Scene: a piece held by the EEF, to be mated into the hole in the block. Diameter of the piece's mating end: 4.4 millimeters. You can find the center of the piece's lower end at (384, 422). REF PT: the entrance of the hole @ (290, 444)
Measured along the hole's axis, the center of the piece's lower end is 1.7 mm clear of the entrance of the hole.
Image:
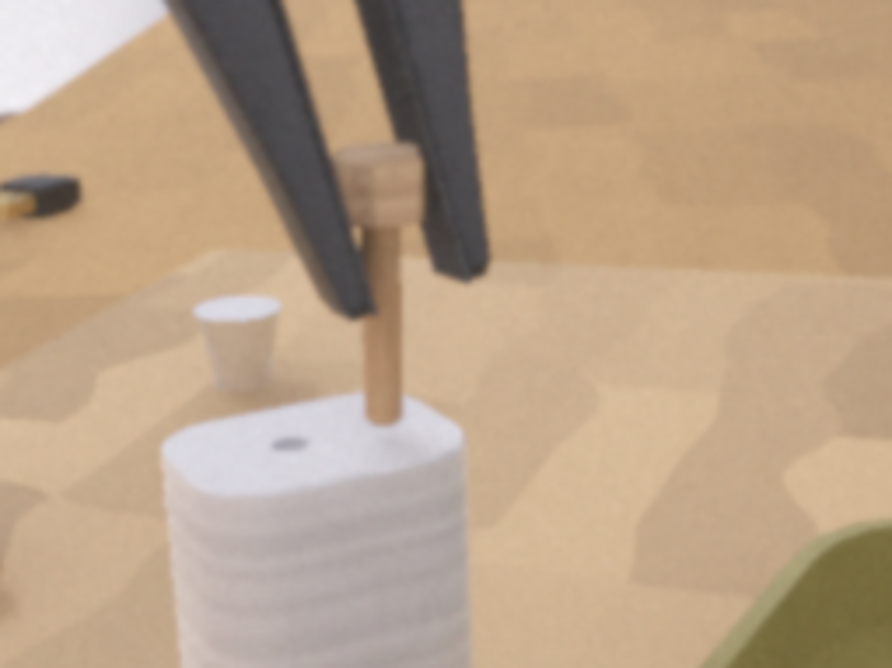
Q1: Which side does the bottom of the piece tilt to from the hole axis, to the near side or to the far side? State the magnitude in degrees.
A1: 1° to the far side

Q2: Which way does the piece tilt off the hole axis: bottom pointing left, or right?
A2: Left

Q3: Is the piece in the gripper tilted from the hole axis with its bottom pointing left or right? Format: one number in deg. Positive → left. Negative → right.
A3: 2

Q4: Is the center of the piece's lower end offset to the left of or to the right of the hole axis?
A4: Right

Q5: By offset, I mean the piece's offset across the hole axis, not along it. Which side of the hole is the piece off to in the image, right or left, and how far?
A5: Right, 11 mm
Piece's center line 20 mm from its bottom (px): (380, 252)
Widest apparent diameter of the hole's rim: 41 px
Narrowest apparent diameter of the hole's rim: 14 px
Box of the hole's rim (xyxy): [270, 437, 310, 451]
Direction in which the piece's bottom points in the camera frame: [0.04, 0.94, 0.35]
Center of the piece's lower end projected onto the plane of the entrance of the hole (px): (384, 436)
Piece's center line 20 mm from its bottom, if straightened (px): (375, 252)
